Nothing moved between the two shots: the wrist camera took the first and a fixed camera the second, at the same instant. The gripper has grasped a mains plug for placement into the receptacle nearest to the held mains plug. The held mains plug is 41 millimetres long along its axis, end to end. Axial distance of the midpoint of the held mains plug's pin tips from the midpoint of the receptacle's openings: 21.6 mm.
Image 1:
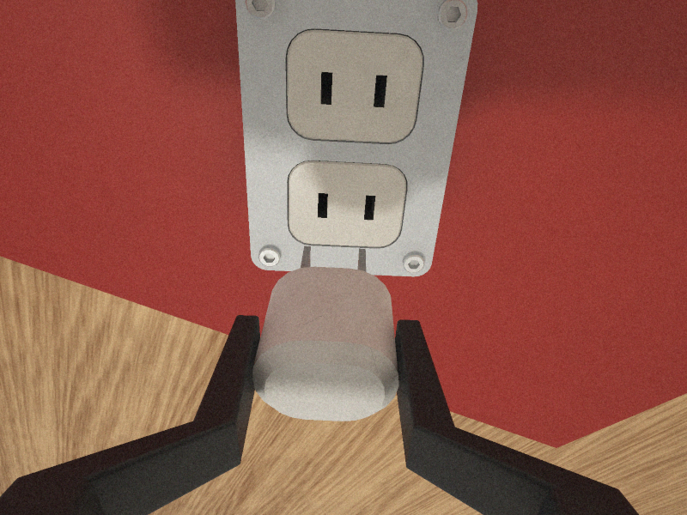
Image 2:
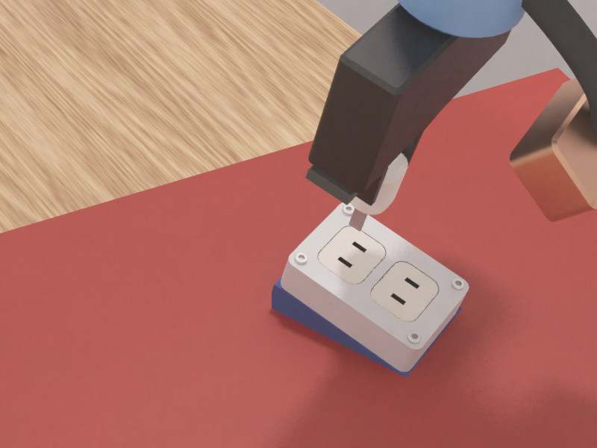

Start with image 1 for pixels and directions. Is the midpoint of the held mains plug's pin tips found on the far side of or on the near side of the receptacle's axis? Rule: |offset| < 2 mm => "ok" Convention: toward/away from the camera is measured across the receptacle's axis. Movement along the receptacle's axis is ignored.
far side
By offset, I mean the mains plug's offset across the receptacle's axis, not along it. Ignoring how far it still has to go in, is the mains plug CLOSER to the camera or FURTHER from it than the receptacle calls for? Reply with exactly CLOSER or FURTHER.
FURTHER
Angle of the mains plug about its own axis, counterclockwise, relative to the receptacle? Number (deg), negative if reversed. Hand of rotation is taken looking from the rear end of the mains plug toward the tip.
1
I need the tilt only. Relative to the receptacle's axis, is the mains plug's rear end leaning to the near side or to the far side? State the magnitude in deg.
0°
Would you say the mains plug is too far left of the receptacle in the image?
Yes
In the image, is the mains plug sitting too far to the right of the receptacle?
No
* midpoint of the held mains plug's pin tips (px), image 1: (334, 258)
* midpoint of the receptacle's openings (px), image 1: (346, 206)
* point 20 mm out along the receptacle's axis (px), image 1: (346, 245)
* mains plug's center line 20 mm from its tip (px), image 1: (330, 312)
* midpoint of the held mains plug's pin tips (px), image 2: (361, 220)
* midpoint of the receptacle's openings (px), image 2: (352, 254)
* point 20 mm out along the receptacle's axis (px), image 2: (362, 228)
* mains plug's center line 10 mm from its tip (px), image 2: (367, 206)
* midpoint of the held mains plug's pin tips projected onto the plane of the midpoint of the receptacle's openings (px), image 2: (350, 248)
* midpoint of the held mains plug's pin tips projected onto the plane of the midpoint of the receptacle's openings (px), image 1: (335, 215)
